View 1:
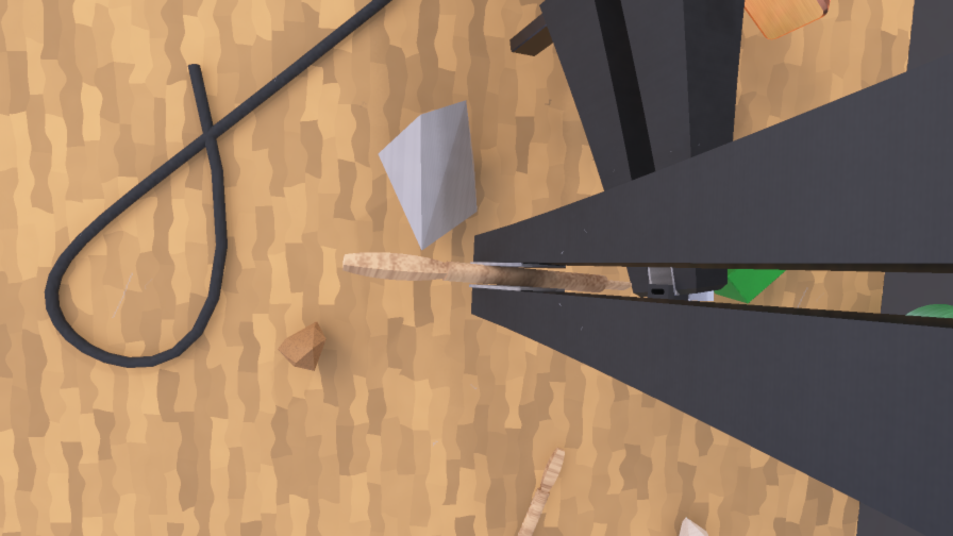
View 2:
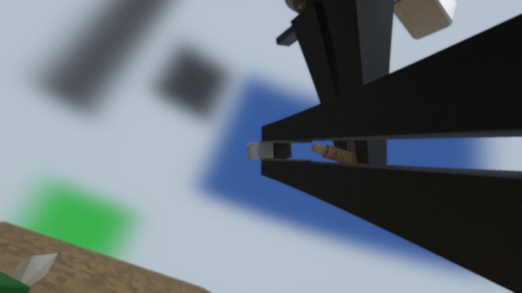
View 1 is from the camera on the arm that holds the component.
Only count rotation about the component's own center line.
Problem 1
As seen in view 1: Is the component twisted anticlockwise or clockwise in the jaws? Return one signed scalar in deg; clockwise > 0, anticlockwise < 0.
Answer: -20.0
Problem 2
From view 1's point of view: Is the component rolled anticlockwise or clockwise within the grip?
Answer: anticlockwise
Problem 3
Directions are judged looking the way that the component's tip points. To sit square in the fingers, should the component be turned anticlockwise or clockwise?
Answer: clockwise
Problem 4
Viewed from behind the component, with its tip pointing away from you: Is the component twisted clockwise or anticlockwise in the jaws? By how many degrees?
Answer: anticlockwise, 20.0 degrees
